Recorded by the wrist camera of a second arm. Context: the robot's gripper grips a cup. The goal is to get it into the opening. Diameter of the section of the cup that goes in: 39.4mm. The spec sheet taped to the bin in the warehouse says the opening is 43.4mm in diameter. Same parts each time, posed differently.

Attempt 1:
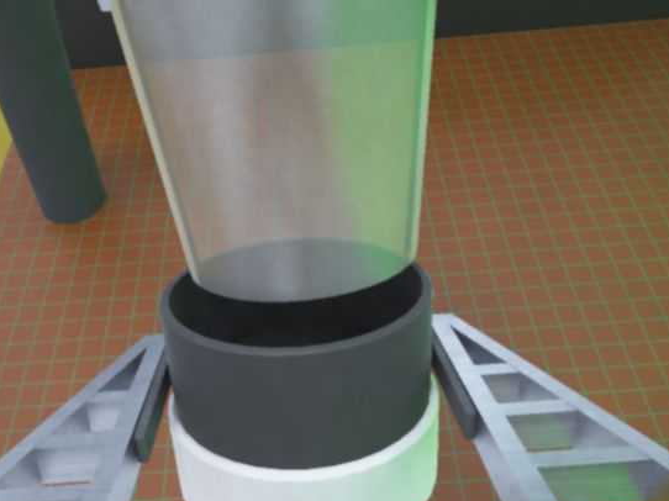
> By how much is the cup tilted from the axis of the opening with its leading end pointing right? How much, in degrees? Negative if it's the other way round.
+2
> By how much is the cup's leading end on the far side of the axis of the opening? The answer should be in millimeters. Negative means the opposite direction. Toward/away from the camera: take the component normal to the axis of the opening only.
+4.3
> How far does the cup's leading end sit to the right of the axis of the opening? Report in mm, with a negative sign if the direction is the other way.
+1.7
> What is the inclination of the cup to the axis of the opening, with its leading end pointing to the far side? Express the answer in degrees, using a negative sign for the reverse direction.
-1

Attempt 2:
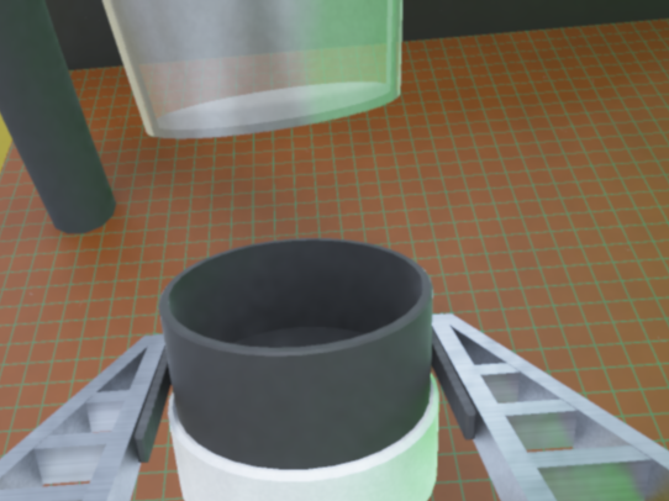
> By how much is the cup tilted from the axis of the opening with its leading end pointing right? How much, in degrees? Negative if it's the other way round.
+4
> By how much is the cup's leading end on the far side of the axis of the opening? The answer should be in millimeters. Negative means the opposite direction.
+1.9
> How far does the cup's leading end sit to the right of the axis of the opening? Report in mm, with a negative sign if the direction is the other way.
-1.5
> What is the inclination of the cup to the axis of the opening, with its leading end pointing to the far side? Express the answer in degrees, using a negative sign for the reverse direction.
-2

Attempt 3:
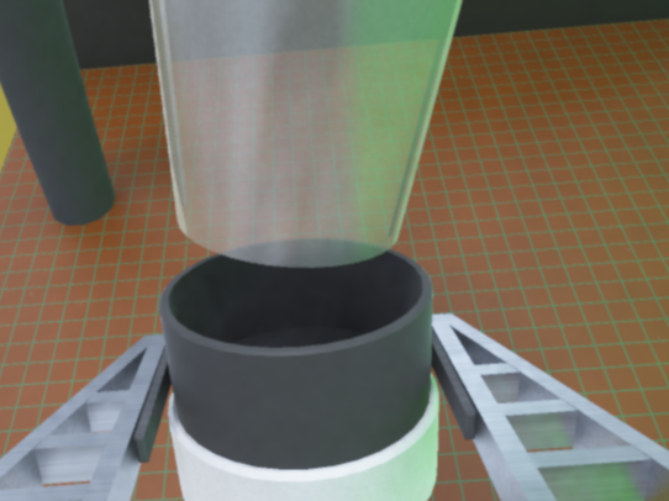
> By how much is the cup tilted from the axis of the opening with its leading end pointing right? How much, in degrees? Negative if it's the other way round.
-8
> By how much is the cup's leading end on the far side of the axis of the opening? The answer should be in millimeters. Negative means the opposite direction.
+9.3
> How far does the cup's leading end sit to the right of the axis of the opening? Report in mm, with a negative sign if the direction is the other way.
-0.2
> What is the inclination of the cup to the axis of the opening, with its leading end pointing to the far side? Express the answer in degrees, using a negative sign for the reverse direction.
+3

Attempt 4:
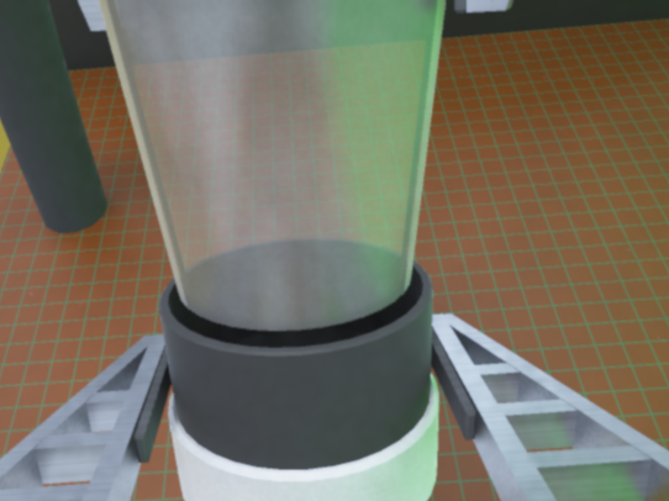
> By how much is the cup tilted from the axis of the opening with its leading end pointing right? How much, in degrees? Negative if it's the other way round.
0
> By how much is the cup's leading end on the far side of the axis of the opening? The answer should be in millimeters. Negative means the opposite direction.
0.0
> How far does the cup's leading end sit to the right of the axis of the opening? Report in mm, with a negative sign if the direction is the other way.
0.0
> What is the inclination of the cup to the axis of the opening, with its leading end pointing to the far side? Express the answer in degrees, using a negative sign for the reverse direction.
0

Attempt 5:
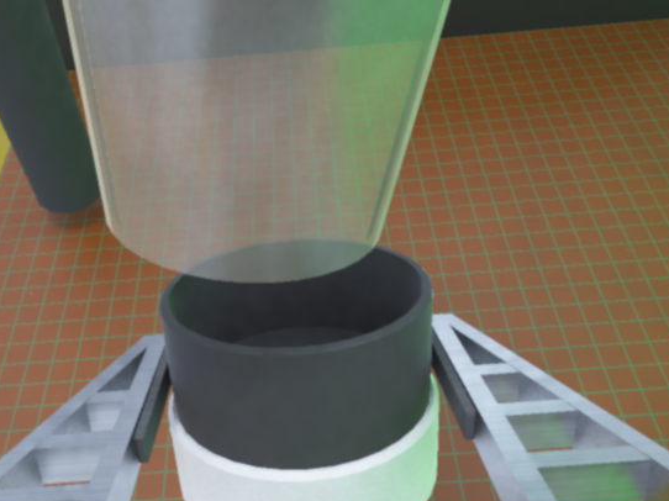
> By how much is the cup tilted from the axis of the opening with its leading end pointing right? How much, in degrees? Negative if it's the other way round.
-8
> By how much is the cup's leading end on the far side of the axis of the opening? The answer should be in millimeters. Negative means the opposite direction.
-11.5
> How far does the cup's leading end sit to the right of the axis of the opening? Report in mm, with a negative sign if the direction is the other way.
-6.6
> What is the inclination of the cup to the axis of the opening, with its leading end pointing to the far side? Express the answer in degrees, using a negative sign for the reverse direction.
+9

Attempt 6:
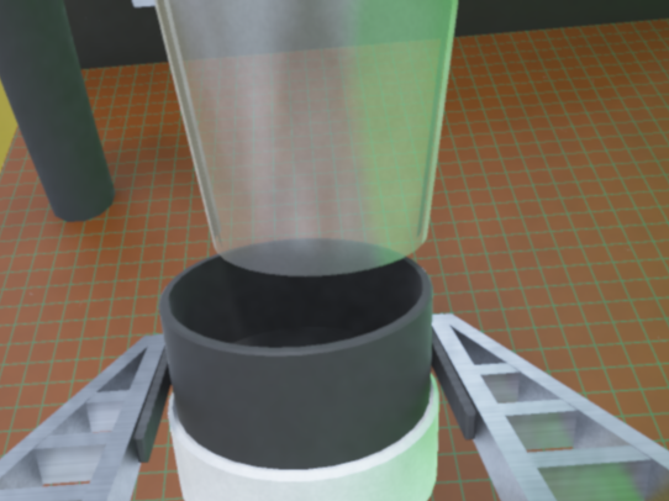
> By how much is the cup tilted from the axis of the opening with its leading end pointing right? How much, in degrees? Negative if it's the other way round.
0
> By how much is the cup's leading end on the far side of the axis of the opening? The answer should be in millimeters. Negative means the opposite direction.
+12.7
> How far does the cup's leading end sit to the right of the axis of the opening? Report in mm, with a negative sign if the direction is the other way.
+5.0
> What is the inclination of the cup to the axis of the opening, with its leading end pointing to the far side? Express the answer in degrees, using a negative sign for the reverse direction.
0

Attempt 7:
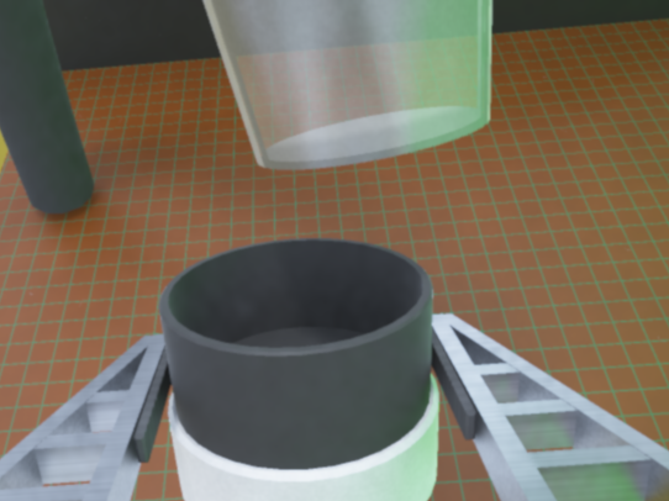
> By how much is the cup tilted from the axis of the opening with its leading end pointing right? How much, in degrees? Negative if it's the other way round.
+8
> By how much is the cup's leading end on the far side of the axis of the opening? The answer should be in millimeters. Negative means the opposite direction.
+10.3
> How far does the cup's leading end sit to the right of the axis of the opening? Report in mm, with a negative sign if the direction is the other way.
+13.9
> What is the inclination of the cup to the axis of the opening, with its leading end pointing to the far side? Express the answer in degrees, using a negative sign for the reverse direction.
-3

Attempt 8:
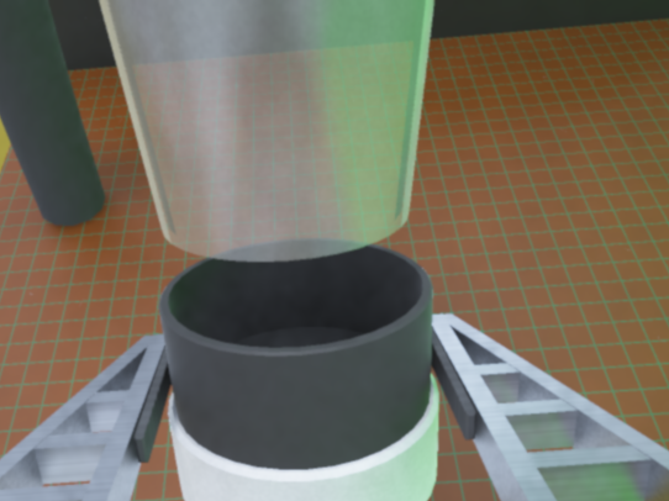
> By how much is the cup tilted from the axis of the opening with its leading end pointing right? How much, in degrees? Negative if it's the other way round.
0
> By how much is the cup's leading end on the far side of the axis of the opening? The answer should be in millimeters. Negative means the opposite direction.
-1.5
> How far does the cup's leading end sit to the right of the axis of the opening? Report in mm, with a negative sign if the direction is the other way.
-0.8
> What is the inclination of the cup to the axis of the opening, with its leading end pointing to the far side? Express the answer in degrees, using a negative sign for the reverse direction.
0
